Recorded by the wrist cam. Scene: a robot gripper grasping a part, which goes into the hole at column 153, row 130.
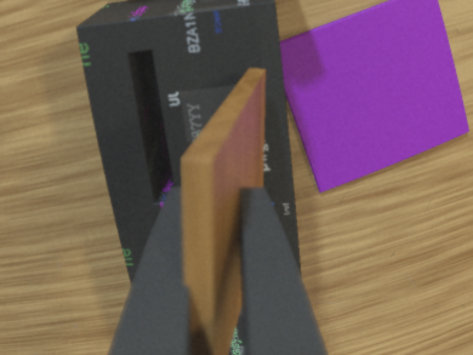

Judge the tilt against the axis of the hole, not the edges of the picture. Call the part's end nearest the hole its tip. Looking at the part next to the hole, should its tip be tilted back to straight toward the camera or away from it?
Its tip should be tilted back toward the camera.

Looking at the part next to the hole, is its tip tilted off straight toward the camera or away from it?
Its tip is tilted off away from the camera.

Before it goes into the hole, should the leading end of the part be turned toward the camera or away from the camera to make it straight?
toward

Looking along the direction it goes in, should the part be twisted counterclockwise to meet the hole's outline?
Yes.

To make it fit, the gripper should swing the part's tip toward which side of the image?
Left

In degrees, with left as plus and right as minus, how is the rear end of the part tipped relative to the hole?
+11.9°

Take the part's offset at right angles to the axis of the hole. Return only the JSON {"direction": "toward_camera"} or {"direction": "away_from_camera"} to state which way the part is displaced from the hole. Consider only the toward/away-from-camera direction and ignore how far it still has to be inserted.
{"direction": "away_from_camera"}

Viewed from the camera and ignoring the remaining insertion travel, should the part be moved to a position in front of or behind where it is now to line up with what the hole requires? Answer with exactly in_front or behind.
in_front

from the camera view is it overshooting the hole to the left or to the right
to the right
